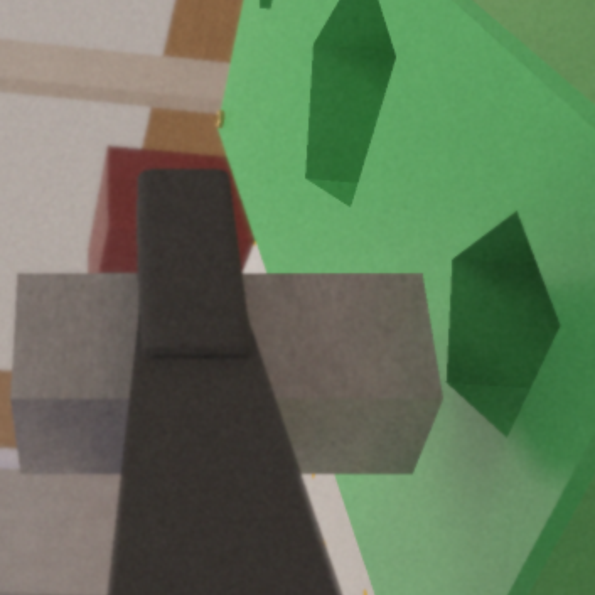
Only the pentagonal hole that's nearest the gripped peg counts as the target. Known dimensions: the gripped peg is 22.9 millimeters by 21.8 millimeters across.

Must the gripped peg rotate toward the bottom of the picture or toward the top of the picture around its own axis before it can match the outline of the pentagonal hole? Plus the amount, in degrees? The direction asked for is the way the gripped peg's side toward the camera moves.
Up, 12°
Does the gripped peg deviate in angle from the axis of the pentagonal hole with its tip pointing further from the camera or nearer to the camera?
Nearer
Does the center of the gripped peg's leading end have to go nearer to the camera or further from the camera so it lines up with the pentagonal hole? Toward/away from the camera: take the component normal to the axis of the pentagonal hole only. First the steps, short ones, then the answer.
Tip at [407, 365], pentagonal hole at [492, 322]
Gap along the axis ≈ 8.7 mm
Pushed straight in, it lands at [479, 371]
Its miss has a component of 11.3 px further from the camera
Scale that way ≈ 4.47 px/mm
Offset = 11.3 / 4.47 = 2.5 mm
Final answer: Nearer
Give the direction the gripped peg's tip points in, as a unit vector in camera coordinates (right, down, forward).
[1.00, 0.00, 0.00]
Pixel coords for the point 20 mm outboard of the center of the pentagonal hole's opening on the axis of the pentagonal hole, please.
[322, 309]
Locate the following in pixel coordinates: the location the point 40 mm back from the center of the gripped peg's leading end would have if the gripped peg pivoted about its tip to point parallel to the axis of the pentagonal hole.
[58, 341]
